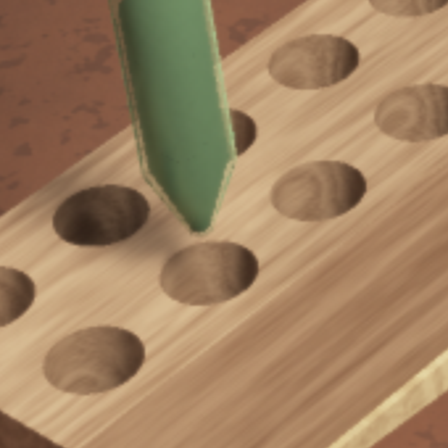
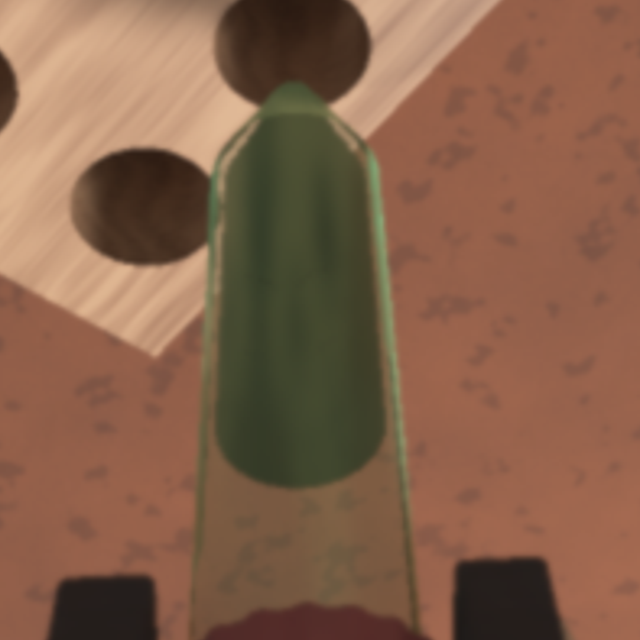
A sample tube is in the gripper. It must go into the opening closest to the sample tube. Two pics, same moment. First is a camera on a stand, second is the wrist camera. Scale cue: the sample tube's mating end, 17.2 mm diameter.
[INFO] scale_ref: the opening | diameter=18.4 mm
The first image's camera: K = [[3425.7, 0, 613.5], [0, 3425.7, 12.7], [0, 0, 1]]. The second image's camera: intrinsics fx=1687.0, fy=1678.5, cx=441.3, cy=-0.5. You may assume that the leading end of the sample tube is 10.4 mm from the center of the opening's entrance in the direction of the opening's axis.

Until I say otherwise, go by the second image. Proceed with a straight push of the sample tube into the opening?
Yes. It's lined up and straight, so slide it straight in.
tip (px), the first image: [200, 229]
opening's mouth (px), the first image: [209, 272]
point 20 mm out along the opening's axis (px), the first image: [193, 188]
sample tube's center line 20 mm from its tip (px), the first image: [185, 143]
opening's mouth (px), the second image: [292, 48]
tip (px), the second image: [293, 98]
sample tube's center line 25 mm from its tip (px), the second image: [296, 239]
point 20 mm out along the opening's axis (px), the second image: [294, 147]
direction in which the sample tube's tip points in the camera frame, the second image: [-0.09, -0.51, 0.86]
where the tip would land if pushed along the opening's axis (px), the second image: [292, 48]
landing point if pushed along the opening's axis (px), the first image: [209, 273]
